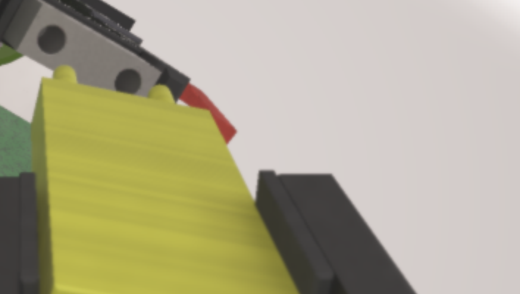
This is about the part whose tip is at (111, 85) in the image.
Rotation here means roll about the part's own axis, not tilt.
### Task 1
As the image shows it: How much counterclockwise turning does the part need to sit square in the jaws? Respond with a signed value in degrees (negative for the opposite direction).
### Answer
13
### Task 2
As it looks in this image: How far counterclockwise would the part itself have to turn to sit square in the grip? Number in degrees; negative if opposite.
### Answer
13
